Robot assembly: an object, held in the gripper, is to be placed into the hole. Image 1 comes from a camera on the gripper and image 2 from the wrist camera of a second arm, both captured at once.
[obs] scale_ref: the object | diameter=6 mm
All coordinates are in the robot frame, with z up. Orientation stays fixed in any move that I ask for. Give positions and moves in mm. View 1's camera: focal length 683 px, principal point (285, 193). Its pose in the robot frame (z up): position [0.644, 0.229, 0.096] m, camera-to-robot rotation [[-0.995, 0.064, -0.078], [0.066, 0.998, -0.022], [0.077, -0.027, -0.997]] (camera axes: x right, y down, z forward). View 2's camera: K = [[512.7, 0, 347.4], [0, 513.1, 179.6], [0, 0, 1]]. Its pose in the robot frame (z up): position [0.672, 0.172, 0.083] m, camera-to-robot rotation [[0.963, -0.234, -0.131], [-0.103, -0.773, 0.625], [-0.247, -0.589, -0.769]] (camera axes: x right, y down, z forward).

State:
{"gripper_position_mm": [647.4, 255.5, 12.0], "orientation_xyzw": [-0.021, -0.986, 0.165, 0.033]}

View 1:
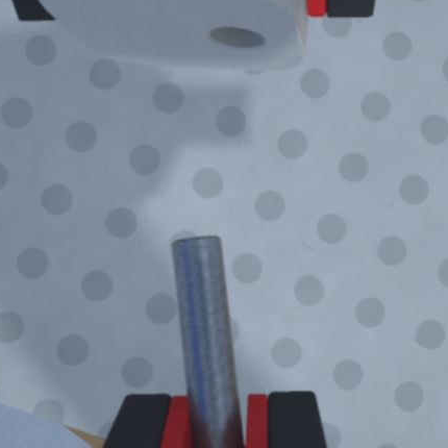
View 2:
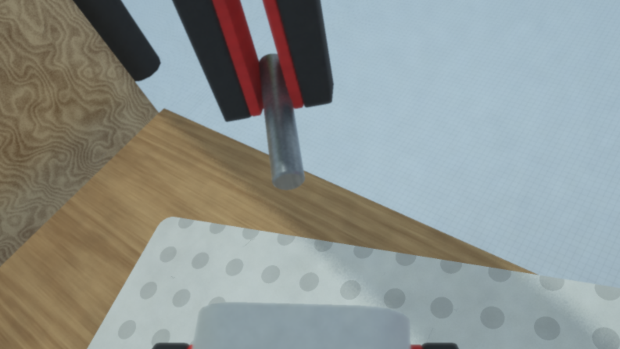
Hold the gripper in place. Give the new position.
[647.4, 255.5, 12.0]

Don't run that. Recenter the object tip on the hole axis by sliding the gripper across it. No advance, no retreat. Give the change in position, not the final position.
[-2.0, 0.5, -1.1]

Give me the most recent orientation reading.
[-0.021, -0.986, 0.165, 0.033]
